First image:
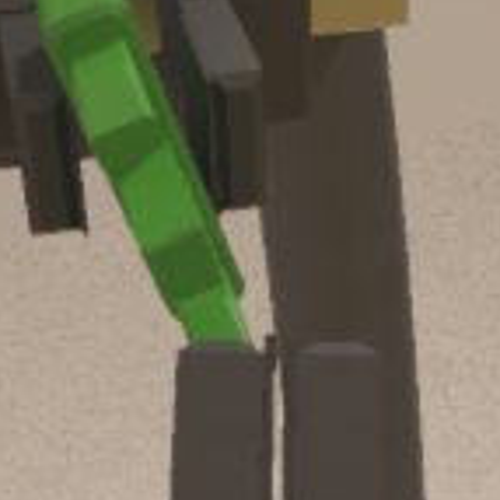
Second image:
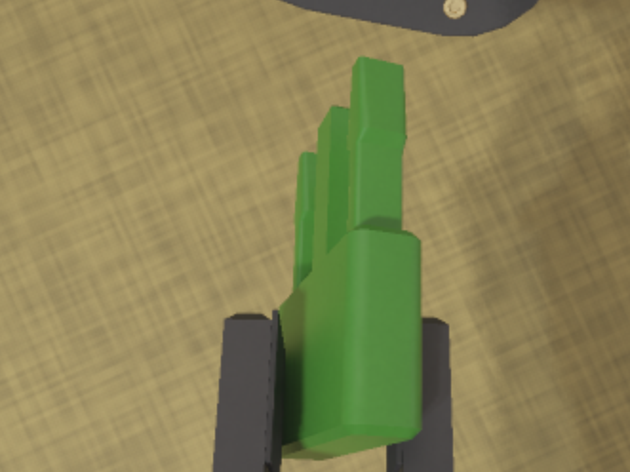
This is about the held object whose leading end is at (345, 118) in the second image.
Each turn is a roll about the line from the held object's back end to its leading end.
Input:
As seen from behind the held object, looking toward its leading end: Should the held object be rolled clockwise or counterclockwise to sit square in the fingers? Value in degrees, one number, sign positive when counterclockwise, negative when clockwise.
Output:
17

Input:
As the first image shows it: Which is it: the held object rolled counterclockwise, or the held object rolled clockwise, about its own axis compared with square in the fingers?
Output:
Counterclockwise
